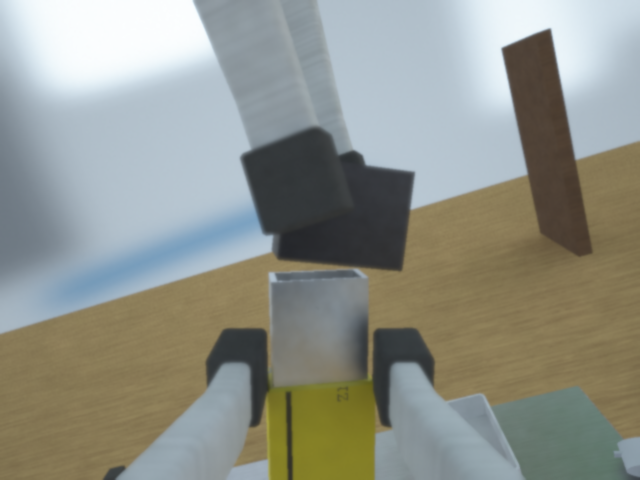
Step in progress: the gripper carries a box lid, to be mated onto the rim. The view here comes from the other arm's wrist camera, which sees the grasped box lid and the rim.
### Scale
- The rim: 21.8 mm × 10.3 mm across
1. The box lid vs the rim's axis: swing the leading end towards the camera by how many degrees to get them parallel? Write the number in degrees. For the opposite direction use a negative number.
-4

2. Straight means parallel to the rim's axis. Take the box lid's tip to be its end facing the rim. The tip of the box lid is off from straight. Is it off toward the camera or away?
toward

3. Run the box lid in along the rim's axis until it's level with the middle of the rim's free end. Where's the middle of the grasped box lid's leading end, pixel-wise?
(333,279)

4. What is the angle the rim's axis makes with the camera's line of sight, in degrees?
78°

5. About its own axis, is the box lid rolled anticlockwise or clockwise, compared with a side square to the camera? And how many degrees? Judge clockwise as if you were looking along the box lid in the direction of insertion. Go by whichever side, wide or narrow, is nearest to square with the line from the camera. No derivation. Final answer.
anticlockwise, 13°

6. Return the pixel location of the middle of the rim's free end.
(317,275)

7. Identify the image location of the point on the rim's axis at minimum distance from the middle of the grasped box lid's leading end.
(316,257)

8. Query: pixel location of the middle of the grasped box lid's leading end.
(333,261)

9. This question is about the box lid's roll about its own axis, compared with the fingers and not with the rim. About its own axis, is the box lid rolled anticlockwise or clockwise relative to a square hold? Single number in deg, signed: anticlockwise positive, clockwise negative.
26

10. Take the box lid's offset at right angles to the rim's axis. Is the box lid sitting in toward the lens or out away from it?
in

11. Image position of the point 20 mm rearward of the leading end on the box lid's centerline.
(344,170)

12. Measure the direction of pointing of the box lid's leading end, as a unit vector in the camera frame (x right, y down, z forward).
[-0.12, 0.99, 0.07]

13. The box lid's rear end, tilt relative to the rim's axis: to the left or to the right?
right

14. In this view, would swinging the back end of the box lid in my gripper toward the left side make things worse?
No

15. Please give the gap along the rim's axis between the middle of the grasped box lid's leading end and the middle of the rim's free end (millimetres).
4.2 mm

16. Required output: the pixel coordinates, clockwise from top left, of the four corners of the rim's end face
(268,272), (357,268), (368,277), (271,282)

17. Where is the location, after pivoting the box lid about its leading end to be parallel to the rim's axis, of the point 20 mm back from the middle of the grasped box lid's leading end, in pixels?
(333,169)

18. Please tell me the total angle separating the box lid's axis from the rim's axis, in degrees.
8°
